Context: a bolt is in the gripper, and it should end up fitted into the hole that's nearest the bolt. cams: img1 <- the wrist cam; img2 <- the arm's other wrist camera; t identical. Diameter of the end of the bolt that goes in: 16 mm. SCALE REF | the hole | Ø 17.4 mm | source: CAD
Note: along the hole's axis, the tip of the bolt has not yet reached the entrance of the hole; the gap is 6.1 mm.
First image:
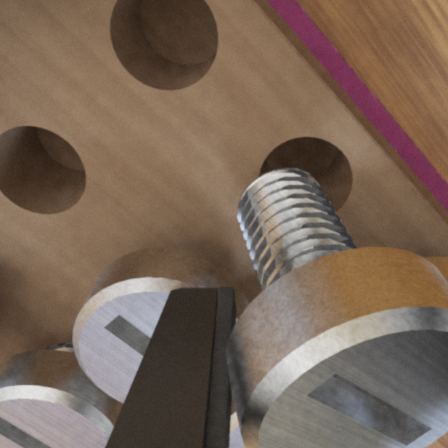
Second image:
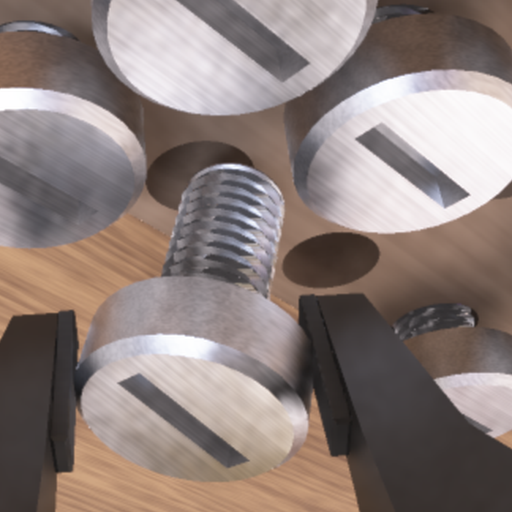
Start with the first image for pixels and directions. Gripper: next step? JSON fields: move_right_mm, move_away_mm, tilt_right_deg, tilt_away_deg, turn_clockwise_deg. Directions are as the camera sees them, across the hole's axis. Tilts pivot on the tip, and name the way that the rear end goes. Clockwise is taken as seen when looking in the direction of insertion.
{"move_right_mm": 4.9, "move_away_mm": -1.3, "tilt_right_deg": -13, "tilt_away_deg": -10, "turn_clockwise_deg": 0}
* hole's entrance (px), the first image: (305, 182)
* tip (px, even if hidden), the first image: (280, 204)
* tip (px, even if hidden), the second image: (234, 199)
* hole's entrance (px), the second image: (200, 178)
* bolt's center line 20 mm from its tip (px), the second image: (213, 294)
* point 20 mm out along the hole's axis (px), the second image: (210, 282)
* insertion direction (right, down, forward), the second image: [-0.04, -0.84, 0.55]
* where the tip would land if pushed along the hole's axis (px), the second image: (230, 169)
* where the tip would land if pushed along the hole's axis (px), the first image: (279, 190)
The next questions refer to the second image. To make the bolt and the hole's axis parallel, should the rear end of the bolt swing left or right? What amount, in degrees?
13° right
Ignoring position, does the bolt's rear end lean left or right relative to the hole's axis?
left
